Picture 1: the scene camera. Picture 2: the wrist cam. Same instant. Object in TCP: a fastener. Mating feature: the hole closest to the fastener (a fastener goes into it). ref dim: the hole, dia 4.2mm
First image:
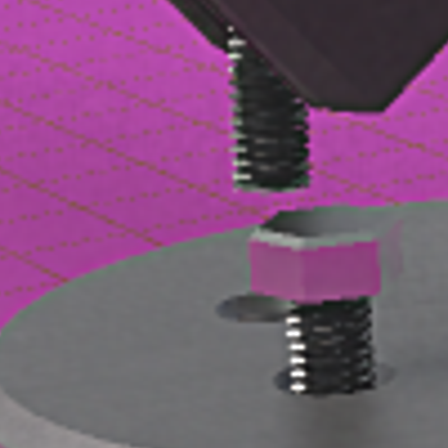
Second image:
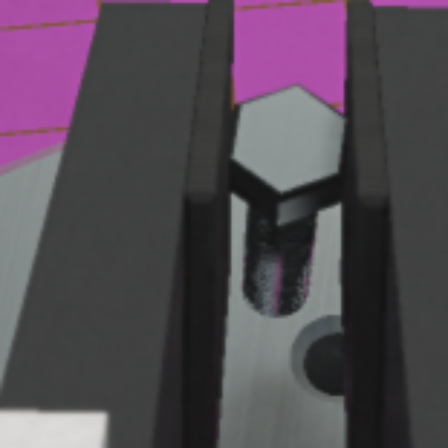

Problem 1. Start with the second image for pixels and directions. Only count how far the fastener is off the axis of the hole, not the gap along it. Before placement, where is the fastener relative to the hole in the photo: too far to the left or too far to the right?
It's too far to the left.
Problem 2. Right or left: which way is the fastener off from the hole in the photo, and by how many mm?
Left, 3.8 mm
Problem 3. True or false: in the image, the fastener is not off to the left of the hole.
False
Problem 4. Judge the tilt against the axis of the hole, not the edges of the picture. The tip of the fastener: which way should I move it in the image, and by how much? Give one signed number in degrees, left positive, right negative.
-2°
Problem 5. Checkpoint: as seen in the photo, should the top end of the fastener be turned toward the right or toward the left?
left
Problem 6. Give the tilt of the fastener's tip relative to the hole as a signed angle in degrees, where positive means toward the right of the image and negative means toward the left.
-2°
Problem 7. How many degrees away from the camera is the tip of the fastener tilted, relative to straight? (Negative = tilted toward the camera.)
3°
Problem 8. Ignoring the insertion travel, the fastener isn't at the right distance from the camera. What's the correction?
Bring it closer to the camera.
